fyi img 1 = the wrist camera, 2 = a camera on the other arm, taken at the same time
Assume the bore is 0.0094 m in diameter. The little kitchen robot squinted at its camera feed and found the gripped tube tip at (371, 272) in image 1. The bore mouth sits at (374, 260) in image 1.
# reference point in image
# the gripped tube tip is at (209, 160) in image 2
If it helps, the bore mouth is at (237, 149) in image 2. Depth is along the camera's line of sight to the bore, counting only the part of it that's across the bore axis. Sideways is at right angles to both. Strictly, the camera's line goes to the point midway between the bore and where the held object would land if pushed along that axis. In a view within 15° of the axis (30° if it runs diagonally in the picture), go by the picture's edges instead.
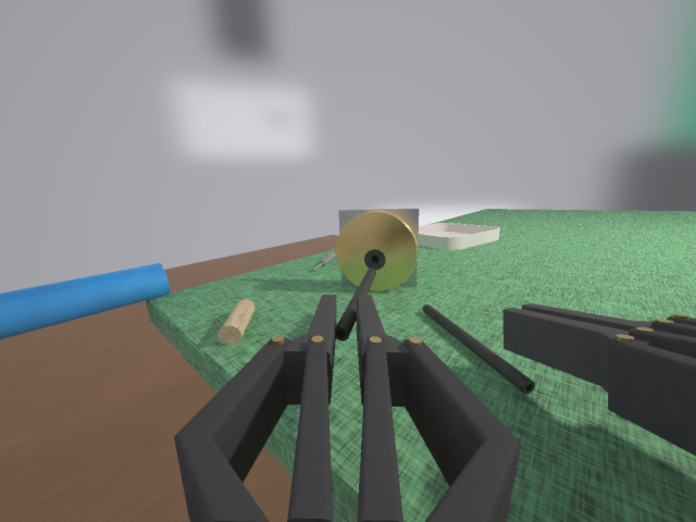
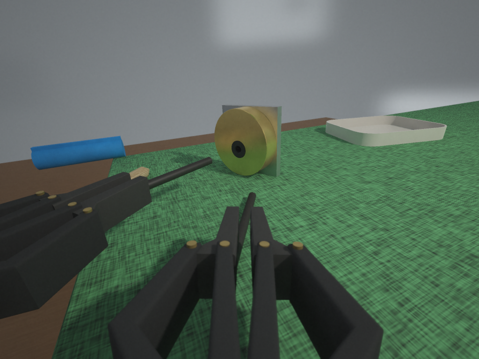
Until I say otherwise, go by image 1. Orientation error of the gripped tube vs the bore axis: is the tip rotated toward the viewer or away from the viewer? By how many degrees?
0°
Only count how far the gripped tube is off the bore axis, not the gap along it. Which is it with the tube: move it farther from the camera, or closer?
Move it farther from the camera, 4.8 mm.
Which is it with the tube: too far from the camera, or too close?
Too close to the camera, 4.8 mm.
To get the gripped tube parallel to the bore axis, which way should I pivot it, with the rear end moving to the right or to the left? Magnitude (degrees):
0°
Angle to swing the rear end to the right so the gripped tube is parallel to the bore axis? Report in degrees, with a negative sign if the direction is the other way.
0
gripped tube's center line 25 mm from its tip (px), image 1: (367, 282)
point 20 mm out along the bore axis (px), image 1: (372, 264)
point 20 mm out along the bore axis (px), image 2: (228, 153)
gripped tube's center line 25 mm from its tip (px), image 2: (192, 167)
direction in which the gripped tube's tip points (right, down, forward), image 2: [0.63, -0.35, 0.70]
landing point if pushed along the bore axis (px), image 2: (240, 148)
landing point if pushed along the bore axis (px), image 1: (379, 257)
